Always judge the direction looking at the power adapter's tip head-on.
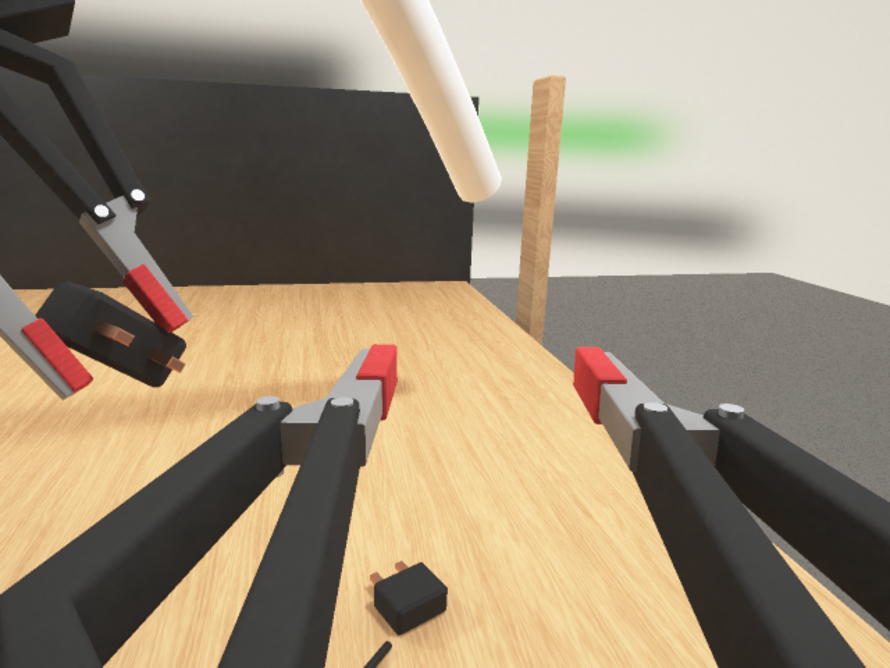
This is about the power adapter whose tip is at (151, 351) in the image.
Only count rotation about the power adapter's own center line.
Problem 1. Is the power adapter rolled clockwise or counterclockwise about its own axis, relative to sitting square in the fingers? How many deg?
28 degrees counterclockwise
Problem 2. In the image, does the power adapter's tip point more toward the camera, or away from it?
Toward
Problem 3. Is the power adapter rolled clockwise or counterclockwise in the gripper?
Counterclockwise
